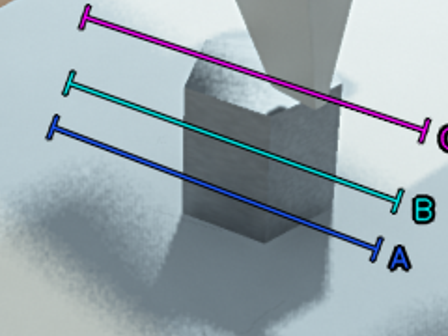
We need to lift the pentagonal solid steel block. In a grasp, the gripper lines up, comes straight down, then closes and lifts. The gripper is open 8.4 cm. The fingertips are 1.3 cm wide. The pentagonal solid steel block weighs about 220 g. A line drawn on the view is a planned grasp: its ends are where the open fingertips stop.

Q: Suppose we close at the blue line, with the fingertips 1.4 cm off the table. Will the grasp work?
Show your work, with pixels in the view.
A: Open fingertips: (52, 127) and (376, 249)
Way in: clear.
The fingers overlap it by 2.0 cm from their tips.
Width at the pads: 2.4 cm
Once gripped, the pads press on it about 20° from head-on.
Weight: about 220 g
Center of mass: (257, 135), 1.5 cm horizontally from the middle of where it's gripped
The pads can hold that.
Answer: Yes
